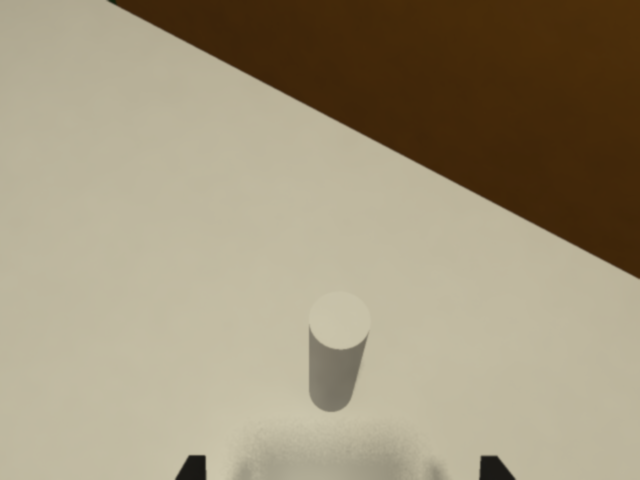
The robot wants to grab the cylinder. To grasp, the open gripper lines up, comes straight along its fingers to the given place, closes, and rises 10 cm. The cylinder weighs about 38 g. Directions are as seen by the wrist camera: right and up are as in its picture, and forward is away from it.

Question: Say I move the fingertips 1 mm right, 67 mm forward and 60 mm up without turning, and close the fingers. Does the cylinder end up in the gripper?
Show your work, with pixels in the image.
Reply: Open fingertips: (244, 259) and (434, 260)
Their height above the table: 85 mm
Way in: clear.
Between the pads: nothing. They close 4 mm to the side of it.
Answer: No.
